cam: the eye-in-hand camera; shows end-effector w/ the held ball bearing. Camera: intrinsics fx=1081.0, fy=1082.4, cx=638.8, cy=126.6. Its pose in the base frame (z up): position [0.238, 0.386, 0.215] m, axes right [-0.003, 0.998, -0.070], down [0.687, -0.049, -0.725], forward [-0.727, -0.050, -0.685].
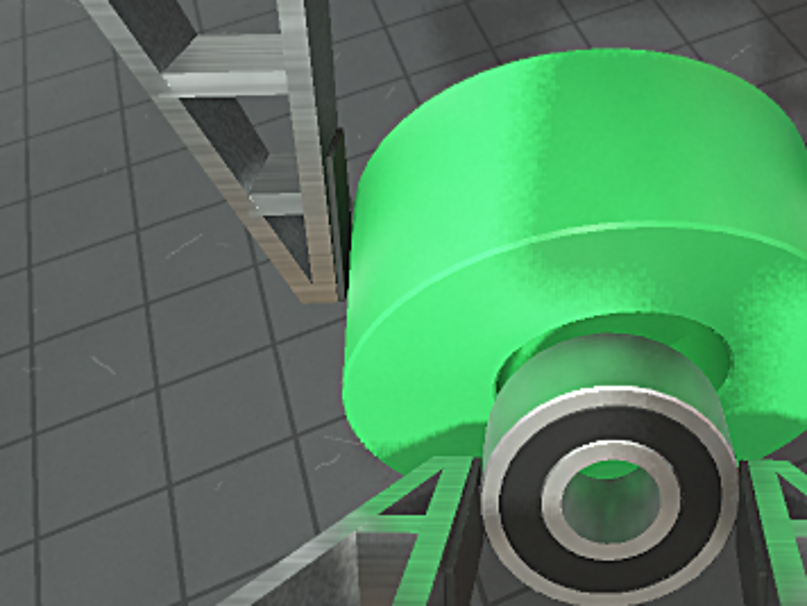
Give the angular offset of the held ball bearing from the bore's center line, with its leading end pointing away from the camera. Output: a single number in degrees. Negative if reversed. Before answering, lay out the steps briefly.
If it were straight, the held ball bearing would be seen about 62° from end-on
It's seen about 34° from end-on
Its back end leans 62 - 34 = 28° nearer to the camera, so its leading end points further from the camera
So: 28
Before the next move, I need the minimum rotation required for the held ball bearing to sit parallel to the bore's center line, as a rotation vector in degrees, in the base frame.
[-4, 28, 1]
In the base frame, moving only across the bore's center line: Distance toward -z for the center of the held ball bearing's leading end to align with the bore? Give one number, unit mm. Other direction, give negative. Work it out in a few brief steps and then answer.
Move to the right ≈ 1.9 mm, along [-0.14, 0.99, -0.02]
Move further from the camera ≈ 0.5 mm, along [-0.05, -0.02, -1.00]
z: 1.9 × -0.02 + 0.5 × -1.0 = -0.5 mm
So: 0.5
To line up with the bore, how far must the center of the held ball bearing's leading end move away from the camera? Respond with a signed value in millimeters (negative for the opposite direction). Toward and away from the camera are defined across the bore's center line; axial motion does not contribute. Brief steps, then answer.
Leading end at [606, 440], bore at [615, 382]
Gap along the axis ≈ 7.8 mm
Pushed straight in, it lands at [599, 382]
Its miss has a component of 2.2 px nearer to the camera
Scale that way ≈ 4.23 px/mm
Offset = 2.2 / 4.23 = 0.5 mm
So: 0.5
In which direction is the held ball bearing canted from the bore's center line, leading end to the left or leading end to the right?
Right
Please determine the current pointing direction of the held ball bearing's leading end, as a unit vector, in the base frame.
[-0.90, -0.10, -0.42]
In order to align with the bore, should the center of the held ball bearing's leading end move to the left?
No
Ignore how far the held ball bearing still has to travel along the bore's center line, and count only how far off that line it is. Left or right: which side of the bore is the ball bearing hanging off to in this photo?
left
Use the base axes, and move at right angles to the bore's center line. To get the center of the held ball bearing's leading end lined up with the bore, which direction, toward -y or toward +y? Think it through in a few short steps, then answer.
Move to the right ≈ 1.9 mm, along [-0.14, 0.99, -0.02]
Move further from the camera ≈ 0.5 mm, along [-0.05, -0.02, -1.00]
y: 1.9 × 0.99 + 0.5 × -0.02 = 1.9 mm
So: +y
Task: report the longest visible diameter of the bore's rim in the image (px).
236 px
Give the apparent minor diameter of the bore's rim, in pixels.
123 px
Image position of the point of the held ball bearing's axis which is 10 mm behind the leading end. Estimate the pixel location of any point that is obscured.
[610, 493]
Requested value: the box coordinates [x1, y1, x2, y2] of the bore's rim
[496, 314, 731, 441]
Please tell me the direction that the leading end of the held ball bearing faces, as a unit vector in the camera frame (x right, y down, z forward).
[-0.07, -0.31, 0.95]
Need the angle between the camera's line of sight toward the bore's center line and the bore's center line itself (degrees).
59°
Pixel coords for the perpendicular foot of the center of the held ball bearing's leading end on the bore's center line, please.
[623, 439]
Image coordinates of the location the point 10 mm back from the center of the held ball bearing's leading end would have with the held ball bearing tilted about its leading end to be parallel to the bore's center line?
[617, 521]
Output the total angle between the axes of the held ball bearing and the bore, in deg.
28°
